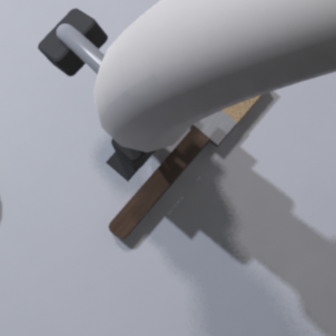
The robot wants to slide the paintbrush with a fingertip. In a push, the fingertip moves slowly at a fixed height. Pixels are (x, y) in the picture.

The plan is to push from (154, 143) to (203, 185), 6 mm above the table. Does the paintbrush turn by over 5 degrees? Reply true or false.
true
